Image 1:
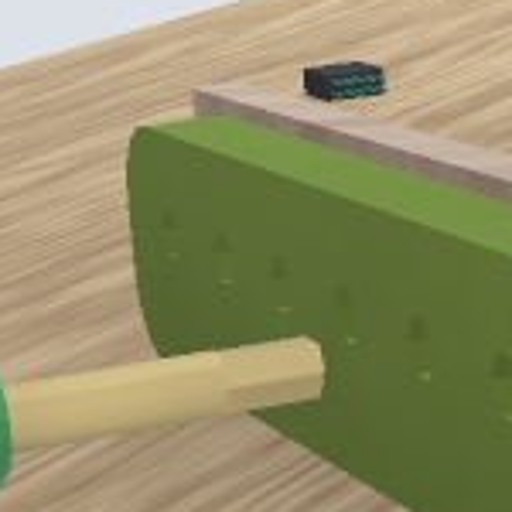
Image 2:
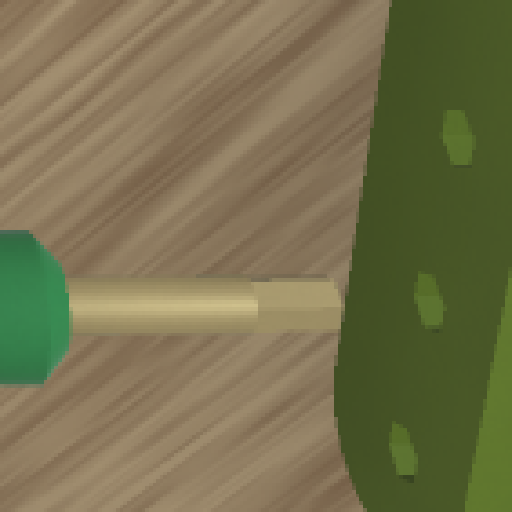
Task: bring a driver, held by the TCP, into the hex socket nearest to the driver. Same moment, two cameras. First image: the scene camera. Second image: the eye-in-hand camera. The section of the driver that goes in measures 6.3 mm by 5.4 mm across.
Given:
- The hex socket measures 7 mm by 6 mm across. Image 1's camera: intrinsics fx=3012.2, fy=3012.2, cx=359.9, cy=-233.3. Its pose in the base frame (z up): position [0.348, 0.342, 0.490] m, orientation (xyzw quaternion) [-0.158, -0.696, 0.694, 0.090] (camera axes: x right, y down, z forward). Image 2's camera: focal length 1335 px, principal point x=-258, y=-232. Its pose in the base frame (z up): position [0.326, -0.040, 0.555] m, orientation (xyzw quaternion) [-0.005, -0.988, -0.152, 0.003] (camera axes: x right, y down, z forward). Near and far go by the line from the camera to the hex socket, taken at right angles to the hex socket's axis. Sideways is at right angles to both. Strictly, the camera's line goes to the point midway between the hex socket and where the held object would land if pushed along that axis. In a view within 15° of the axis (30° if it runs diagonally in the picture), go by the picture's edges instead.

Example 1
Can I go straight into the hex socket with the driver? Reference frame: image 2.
Yes. It's lined up and straight, so slide it straight in.
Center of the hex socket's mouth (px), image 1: x=420, y=347
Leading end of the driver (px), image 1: x=315, y=366
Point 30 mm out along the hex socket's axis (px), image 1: x=127, y=399
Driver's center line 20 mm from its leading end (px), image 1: x=117, y=400
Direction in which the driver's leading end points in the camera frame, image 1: [0.93, -0.10, 0.34]
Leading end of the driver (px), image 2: x=334, y=302
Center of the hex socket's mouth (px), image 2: x=429, y=301
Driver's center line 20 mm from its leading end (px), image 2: x=160, y=305
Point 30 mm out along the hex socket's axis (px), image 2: x=168, y=304
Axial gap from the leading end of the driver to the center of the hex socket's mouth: 11 mm
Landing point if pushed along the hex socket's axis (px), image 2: x=429, y=301
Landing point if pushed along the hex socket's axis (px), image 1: x=420, y=347
